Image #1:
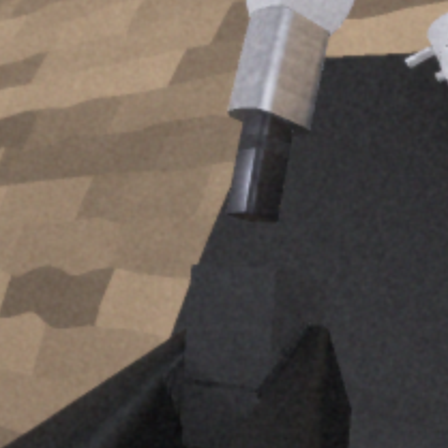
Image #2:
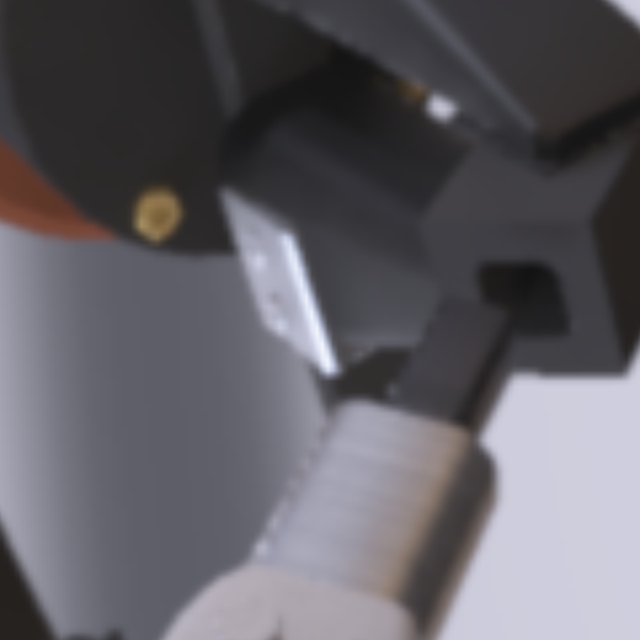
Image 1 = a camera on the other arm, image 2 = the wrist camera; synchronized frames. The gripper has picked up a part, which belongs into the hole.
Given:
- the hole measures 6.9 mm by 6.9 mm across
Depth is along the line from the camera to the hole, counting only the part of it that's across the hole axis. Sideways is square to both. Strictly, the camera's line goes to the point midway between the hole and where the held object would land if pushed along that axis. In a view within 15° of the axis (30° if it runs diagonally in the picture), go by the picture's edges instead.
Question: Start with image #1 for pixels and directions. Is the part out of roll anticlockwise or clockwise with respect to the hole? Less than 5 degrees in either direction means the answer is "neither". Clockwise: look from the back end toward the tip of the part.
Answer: clockwise
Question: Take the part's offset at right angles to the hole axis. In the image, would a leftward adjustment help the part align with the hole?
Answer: No
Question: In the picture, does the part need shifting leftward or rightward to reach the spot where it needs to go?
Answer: It needs shifting rightward.
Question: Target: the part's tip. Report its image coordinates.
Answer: (251, 218)
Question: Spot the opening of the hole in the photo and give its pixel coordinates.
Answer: (260, 274)
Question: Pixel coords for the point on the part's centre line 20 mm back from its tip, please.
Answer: (277, 81)
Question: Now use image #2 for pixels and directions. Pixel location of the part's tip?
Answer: (478, 334)
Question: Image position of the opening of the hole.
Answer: (522, 301)
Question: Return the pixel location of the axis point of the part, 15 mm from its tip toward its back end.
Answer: (405, 478)
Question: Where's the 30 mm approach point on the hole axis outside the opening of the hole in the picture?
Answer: (368, 575)
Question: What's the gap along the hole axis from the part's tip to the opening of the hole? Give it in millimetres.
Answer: 7.5 mm
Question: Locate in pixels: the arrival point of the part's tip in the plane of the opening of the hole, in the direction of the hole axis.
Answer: (515, 274)
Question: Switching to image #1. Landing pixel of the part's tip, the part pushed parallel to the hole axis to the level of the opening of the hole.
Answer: (246, 273)
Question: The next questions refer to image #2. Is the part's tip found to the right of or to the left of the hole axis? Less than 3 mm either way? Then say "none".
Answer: none
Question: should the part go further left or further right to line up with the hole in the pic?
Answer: further right
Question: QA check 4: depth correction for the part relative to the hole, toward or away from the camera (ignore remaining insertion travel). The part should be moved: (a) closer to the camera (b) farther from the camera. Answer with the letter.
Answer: b
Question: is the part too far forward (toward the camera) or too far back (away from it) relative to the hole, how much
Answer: too far forward, 1.8 mm
